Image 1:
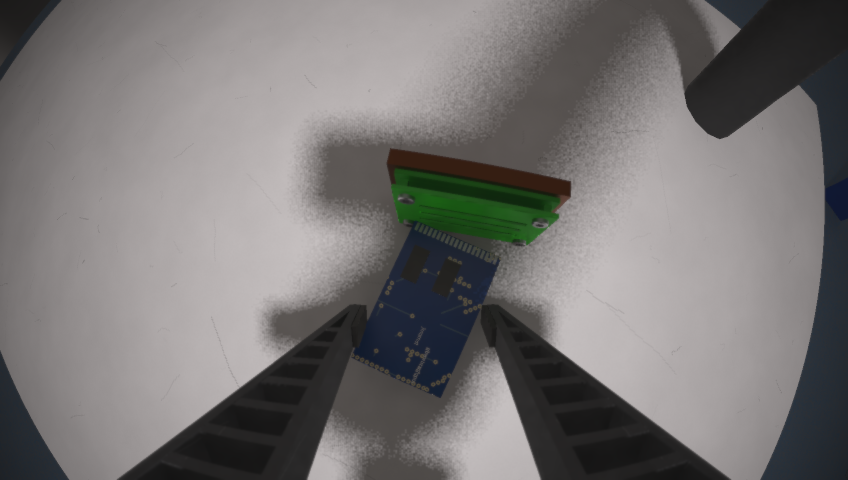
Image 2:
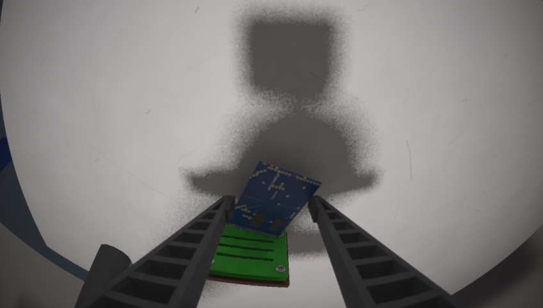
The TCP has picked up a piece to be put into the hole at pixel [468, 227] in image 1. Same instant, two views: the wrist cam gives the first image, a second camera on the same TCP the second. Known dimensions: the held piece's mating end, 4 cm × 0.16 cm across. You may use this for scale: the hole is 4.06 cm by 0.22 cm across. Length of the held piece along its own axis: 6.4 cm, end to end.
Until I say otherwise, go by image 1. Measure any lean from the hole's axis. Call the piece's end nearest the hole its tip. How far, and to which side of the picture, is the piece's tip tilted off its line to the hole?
14° to the right

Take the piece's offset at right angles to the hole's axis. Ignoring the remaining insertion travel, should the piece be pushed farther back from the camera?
No.

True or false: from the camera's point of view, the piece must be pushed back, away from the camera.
False

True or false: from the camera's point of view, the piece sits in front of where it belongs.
False

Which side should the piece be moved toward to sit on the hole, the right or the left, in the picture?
right

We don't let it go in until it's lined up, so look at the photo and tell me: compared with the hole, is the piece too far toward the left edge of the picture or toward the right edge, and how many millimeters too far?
Toward the left edge, 3.5 mm
